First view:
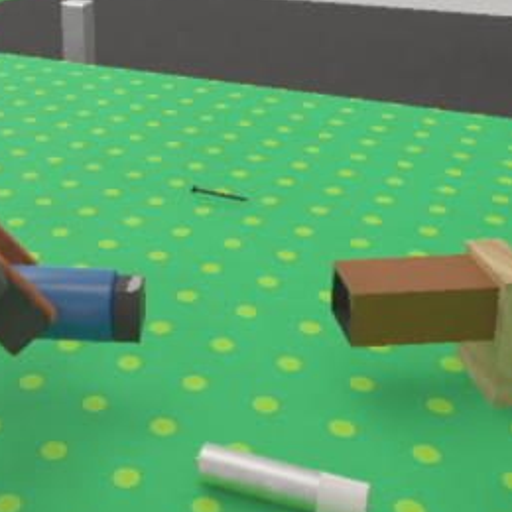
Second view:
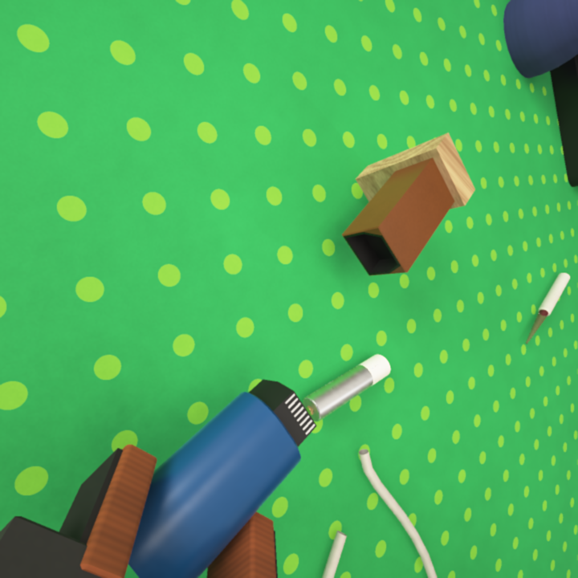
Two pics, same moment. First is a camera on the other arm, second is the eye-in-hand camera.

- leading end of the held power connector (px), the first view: (142, 306)
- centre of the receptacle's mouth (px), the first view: (341, 302)
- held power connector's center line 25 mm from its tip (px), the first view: (60, 303)
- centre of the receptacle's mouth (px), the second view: (373, 253)
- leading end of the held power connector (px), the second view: (291, 404)
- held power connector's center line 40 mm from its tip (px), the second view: (173, 523)
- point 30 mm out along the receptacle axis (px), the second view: (329, 312)
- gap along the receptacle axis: 0.0618 m
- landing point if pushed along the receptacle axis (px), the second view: (391, 263)
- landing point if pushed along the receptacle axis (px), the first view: (347, 296)
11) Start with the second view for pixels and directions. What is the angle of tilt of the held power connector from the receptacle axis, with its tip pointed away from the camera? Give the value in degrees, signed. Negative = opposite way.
6
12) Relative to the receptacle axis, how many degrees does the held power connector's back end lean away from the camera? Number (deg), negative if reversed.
-6
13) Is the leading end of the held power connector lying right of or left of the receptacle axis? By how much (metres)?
right, 0.0072 m
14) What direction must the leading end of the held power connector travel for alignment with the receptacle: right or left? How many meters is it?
left, 0.0072 m
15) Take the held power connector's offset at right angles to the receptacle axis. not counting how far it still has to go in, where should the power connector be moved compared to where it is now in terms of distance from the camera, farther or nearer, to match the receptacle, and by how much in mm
farther, 1.5 mm
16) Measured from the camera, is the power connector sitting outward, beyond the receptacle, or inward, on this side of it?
Inward
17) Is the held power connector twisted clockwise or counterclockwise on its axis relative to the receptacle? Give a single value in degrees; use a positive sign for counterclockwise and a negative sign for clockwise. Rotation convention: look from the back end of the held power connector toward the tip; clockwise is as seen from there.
6
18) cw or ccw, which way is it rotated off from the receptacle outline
ccw
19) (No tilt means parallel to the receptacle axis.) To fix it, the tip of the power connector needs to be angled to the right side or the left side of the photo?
It needs to be angled to the left side.
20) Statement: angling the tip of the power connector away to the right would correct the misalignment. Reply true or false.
false
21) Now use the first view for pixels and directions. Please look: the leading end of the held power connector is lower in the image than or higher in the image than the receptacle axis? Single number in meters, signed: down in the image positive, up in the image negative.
-0.0018
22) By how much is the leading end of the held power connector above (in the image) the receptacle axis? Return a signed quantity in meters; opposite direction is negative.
0.0018
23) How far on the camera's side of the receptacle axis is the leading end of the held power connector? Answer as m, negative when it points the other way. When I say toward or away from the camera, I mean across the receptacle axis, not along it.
0.0072
